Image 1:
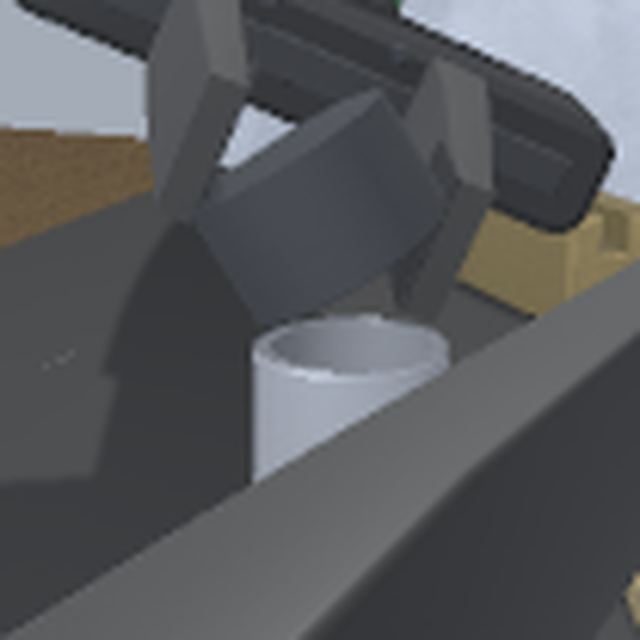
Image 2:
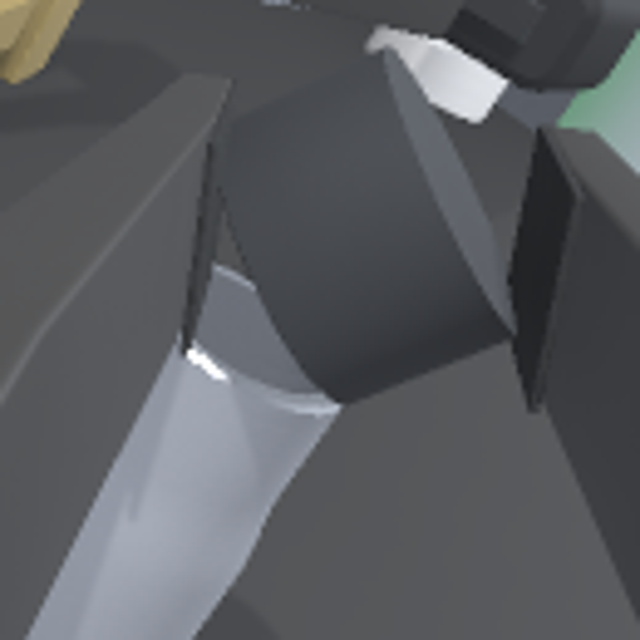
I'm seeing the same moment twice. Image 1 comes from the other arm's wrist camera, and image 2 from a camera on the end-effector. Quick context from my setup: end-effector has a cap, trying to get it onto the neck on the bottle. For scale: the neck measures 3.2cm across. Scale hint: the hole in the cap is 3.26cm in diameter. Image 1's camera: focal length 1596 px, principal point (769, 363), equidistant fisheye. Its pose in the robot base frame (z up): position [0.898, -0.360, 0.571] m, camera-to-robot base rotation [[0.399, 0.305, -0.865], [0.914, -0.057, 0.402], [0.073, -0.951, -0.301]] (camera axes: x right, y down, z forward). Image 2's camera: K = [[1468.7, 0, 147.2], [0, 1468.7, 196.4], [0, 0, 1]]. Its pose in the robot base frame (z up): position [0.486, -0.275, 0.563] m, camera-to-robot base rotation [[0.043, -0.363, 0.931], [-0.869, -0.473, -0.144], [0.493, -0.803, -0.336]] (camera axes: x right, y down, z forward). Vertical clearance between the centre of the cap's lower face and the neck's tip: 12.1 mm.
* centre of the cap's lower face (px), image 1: (353, 263)
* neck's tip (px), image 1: (351, 344)
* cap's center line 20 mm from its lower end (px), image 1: (289, 158)
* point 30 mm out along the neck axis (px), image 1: (352, 160)
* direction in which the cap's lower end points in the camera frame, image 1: [0.44, 0.81, 0.38]
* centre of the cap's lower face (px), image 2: (286, 262)
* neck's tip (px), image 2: (242, 325)
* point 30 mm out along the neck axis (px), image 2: (371, 131)
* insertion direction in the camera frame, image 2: [-0.49, 0.80, 0.34]
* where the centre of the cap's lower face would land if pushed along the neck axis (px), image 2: (235, 340)
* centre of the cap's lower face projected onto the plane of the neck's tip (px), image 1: (353, 334)

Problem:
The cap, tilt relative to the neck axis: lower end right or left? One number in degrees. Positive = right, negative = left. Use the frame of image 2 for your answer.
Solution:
-31.3

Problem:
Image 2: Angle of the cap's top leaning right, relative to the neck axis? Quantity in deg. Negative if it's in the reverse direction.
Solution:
+31.3

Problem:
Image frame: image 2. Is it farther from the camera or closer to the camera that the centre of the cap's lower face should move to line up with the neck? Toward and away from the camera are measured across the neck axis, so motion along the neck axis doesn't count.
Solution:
farther

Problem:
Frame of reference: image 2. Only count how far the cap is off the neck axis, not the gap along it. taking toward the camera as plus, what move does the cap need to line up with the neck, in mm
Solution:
-5 mm

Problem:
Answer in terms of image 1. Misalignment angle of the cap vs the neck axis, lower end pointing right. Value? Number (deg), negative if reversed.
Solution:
+31.4

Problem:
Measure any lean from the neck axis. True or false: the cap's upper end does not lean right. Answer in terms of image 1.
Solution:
true
